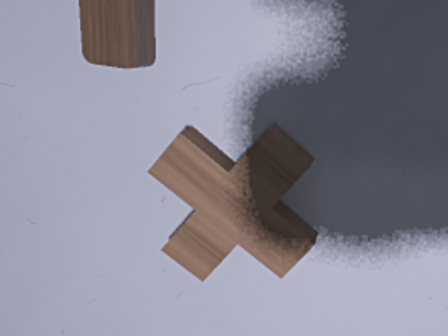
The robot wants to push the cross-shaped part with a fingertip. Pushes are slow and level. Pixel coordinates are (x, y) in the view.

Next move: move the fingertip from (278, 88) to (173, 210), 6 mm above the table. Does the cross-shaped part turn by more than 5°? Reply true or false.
true
